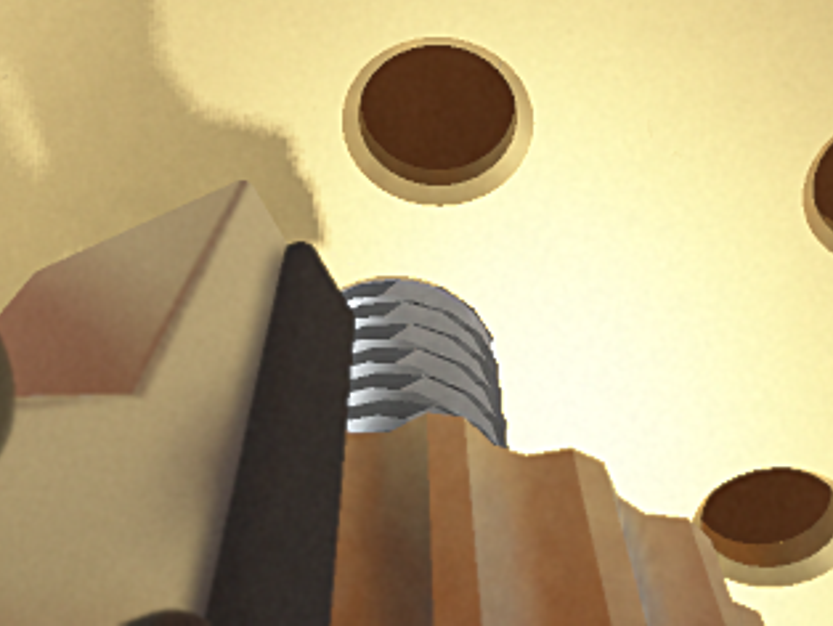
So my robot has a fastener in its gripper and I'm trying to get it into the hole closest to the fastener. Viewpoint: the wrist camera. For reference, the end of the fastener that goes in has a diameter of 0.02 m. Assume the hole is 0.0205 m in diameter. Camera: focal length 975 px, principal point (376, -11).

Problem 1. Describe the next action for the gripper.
Swing the fastener's tail end 4.0 degrees away from the viewer, pivoting on its leading end. Move the fastener 4 mm to the right and 7 mm toward the viewer. Then guide it straight in.
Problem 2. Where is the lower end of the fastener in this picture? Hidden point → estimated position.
(394, 358)
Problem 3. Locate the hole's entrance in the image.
(437, 124)
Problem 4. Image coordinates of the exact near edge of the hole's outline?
(440, 51)
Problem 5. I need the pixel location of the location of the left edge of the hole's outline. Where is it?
(356, 121)
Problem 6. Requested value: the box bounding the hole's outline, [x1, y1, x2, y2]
[356, 51, 518, 193]
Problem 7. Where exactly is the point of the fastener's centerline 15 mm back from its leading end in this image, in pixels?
(392, 477)
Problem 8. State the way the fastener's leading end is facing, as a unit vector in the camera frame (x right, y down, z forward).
[0.03, -0.29, 0.96]
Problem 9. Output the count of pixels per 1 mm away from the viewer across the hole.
7.0
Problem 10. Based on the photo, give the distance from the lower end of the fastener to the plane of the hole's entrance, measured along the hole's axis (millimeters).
34
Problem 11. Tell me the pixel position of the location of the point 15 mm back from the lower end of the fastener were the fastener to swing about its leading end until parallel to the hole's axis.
(386, 487)
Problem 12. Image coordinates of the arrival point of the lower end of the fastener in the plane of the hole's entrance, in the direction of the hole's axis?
(405, 171)
